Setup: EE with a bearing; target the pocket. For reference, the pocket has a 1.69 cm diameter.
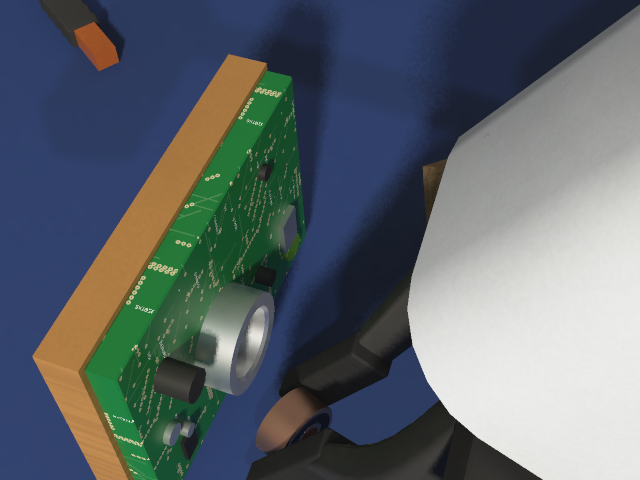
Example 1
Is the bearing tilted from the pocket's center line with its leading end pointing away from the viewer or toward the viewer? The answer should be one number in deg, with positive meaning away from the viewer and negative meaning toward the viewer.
10
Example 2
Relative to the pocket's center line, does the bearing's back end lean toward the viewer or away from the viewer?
toward
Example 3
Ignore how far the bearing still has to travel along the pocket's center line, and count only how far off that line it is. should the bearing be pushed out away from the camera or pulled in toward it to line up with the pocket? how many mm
pushed out away from the camera, 6.5 mm
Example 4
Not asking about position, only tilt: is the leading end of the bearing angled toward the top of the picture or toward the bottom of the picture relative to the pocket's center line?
up
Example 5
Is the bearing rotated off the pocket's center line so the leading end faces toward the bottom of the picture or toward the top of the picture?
up
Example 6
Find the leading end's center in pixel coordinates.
(282, 417)
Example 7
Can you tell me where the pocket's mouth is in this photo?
(252, 344)
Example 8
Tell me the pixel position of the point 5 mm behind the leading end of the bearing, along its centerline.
(298, 431)
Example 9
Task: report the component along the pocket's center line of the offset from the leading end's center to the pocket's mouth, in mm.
13.5 mm
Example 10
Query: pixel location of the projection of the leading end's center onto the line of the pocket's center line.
(307, 361)
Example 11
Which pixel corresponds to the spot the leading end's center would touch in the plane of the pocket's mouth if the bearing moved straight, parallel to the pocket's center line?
(225, 399)
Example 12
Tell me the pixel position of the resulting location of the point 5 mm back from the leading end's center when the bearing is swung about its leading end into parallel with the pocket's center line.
(303, 425)
